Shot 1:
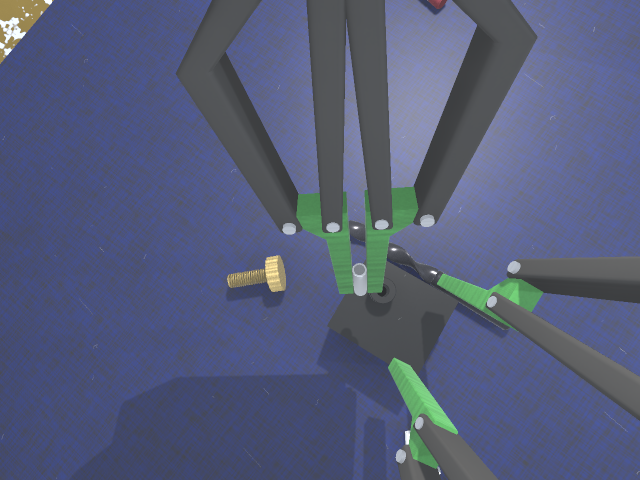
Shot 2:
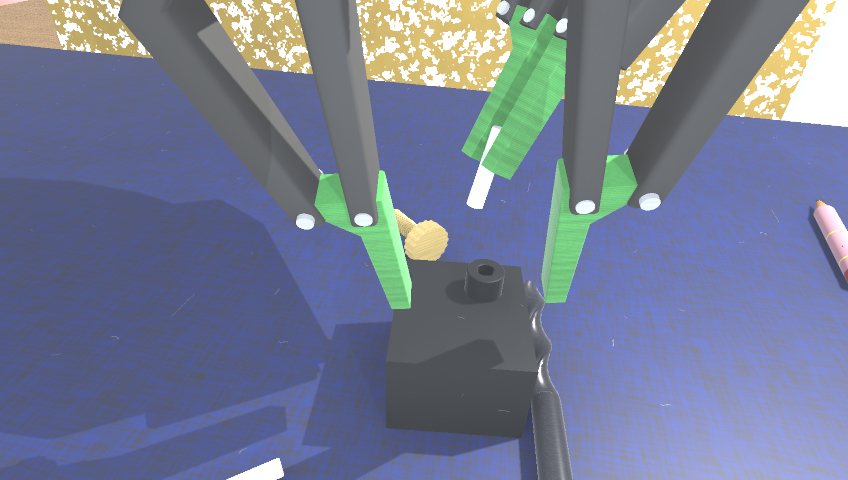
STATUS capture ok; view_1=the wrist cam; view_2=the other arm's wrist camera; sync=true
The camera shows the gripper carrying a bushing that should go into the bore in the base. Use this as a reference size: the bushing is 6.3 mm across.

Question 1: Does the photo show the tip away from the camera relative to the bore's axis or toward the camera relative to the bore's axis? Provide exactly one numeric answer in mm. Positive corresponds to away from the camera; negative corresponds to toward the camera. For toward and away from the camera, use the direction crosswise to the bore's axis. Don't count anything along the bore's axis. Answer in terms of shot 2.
+9.9

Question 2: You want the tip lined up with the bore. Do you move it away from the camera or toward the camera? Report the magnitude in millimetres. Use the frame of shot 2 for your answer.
Toward, 9.9 mm

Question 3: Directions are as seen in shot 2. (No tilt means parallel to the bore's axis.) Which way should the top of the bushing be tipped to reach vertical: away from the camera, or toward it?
toward

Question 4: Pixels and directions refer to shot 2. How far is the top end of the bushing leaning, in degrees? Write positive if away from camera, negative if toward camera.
+9°
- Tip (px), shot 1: x=360, y=289
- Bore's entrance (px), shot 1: x=382, y=290
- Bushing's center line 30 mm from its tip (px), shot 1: x=359, y=270
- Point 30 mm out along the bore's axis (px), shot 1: x=386, y=289
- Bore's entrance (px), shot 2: x=485, y=269
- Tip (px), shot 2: x=474, y=205
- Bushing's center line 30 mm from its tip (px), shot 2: x=500, y=130
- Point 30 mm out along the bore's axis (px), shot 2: x=495, y=203
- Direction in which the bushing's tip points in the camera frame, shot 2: [-0.27, 0.86, 0.44]
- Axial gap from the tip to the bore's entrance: 22.4 mm
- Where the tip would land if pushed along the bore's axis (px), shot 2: x=469, y=252
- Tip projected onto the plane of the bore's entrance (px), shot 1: x=360, y=290
